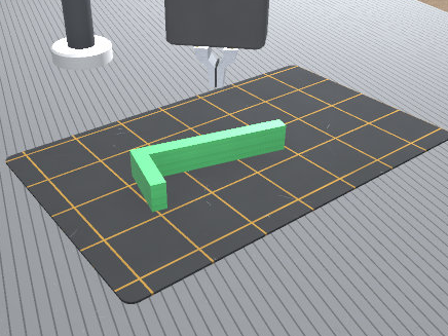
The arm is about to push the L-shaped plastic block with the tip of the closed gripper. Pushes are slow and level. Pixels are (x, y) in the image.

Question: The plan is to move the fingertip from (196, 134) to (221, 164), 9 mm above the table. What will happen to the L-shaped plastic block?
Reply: It slides, and turns clockwise by about 30° (seen from above).
